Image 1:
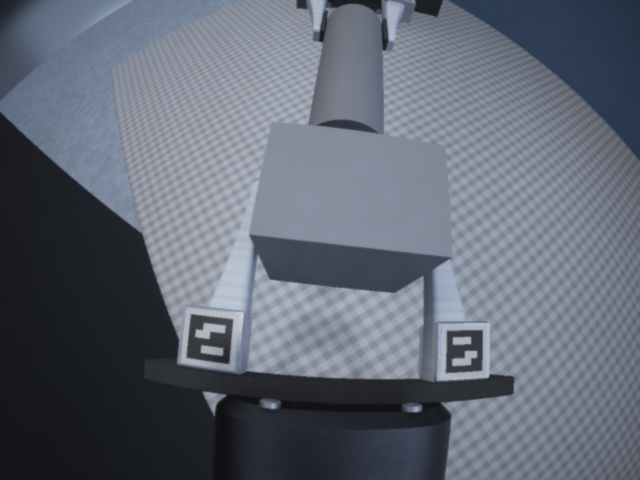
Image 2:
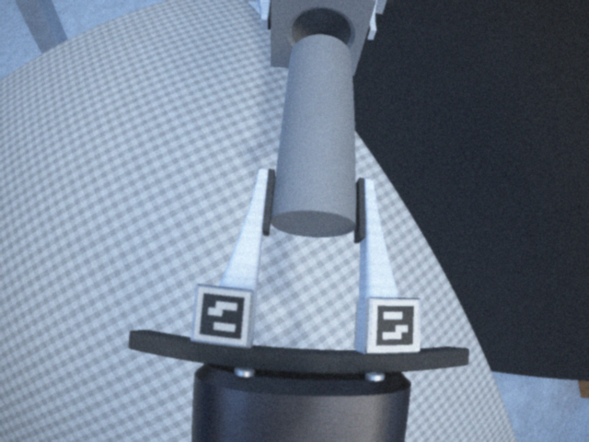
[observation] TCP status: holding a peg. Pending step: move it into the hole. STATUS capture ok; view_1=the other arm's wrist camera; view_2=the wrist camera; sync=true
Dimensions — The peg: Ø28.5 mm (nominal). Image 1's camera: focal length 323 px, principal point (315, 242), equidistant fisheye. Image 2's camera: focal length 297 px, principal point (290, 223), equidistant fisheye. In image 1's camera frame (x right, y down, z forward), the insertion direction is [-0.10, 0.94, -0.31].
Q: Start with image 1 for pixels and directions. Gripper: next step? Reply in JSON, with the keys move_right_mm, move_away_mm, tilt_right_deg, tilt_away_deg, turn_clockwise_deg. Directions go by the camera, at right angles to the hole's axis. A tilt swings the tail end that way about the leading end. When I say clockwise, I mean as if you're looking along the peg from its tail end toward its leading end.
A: {"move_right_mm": 0.5, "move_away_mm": -3.6, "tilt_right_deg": -1, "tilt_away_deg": -2, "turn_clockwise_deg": 0}
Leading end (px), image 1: (344, 145)
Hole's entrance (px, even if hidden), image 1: (343, 176)
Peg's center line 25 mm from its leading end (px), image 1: (348, 98)
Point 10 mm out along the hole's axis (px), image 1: (345, 151)
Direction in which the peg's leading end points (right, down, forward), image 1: [-0.11, 0.93, -0.34]
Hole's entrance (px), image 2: (321, 35)
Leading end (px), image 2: (320, 58)
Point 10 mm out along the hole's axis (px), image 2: (321, 46)
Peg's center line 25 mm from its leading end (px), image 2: (319, 94)
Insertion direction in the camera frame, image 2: [0.07, -0.94, 0.34]
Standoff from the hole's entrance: 15 mm
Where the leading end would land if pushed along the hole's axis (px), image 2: (320, 40)
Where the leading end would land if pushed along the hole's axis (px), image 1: (341, 181)
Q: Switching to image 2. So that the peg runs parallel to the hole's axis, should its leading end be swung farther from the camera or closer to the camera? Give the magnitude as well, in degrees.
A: 1.7° farther
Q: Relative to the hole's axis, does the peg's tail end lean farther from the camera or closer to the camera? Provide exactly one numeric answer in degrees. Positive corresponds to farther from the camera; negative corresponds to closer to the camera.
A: 1.7
